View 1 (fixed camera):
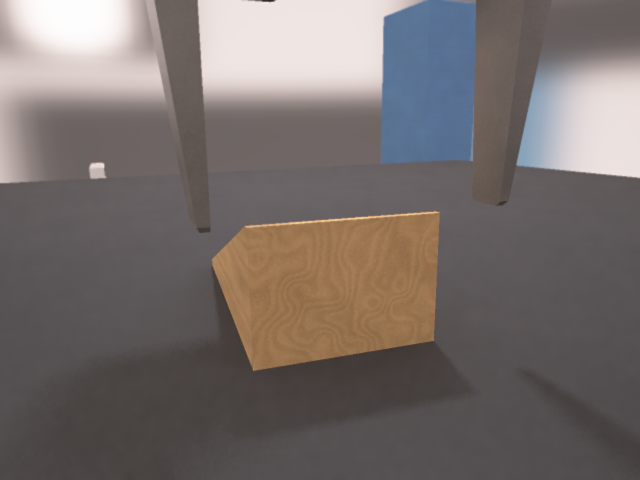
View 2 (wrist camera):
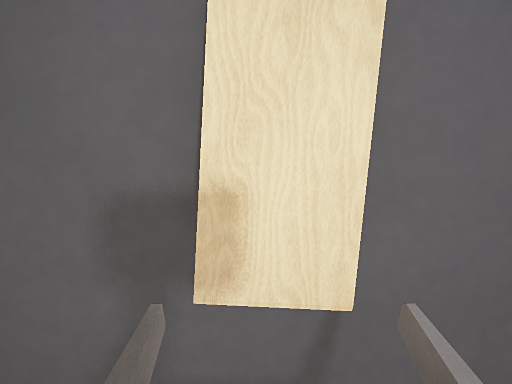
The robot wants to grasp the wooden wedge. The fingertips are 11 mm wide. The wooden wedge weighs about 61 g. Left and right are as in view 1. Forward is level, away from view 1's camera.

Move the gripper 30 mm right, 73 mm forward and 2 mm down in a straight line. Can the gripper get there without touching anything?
Yes.
